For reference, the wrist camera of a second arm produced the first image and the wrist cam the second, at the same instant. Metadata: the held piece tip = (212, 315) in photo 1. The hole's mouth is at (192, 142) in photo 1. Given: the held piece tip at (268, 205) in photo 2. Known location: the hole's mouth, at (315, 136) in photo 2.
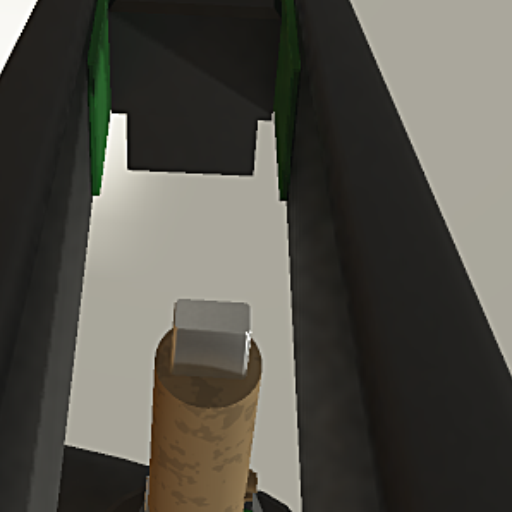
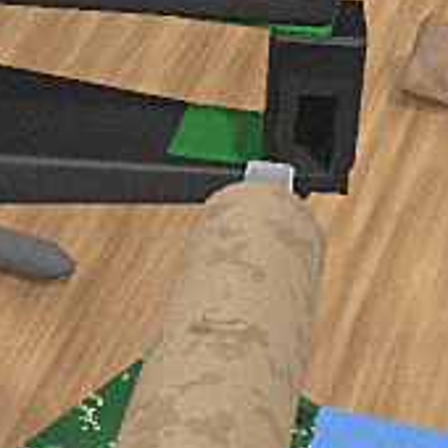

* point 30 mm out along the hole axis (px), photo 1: (188, 278)
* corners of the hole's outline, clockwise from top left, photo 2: (298, 94), (340, 96), (332, 178), (291, 175)
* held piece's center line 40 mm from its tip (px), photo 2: (215, 403)
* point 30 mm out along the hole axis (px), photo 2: (320, 241)
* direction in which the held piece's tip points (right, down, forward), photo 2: [0.15, -0.50, 0.85]
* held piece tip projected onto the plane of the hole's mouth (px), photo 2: (270, 106)
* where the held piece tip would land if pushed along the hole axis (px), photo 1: (219, 182)

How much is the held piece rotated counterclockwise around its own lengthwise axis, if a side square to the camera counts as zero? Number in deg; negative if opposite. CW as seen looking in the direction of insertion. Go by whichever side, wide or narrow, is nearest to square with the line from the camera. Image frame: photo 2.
9

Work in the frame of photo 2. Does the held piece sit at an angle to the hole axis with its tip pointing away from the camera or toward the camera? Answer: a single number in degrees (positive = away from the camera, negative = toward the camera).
-1

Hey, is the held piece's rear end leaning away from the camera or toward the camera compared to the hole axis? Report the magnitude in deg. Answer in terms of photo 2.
away, 1°

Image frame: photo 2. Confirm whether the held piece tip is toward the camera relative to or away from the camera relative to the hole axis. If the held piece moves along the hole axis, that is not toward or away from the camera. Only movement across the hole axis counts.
toward

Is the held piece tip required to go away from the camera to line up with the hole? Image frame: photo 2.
yes

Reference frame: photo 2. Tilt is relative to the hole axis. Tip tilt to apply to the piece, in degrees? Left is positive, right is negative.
+6°

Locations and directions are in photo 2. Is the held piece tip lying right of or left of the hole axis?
left

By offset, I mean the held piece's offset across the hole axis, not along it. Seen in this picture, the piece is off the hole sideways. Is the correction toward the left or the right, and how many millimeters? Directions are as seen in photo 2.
Toward the right, 6 mm

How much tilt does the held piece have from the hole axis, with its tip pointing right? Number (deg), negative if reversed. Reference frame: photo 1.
1

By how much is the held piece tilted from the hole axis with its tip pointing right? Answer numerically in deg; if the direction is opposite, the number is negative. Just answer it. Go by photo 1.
1

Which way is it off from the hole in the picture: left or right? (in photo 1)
Right

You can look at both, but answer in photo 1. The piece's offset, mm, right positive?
4 mm
